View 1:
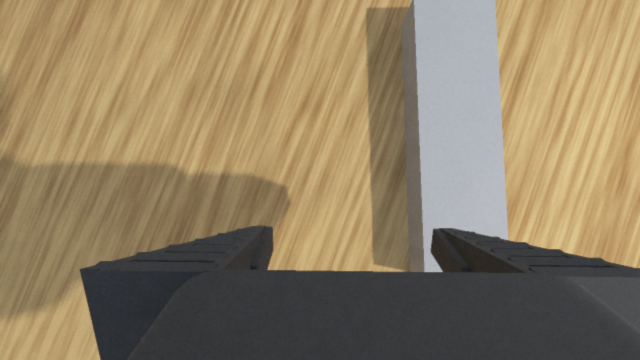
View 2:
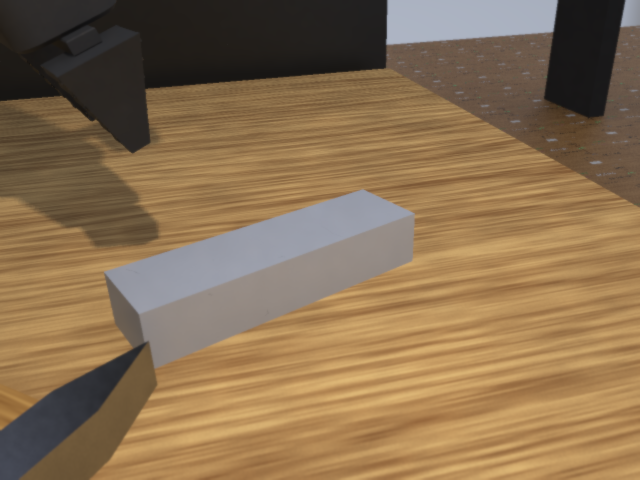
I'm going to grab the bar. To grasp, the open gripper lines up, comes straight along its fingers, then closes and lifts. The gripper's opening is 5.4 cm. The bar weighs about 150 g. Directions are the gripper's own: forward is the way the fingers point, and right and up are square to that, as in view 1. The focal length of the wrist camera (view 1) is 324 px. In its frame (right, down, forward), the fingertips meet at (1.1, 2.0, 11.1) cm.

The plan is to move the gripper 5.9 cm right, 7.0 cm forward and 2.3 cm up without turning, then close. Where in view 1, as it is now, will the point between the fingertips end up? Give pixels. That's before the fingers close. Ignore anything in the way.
(453, 140)

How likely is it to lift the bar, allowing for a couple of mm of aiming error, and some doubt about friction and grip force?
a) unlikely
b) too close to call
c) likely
c

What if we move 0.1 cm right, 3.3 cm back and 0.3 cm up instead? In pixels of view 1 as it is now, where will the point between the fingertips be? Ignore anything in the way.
(369, 289)

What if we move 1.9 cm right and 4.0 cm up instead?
(417, 120)

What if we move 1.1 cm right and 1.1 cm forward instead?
(378, 225)

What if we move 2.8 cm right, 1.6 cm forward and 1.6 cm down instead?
(416, 256)

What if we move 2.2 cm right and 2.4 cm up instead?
(422, 170)

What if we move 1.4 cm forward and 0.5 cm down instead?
(348, 233)
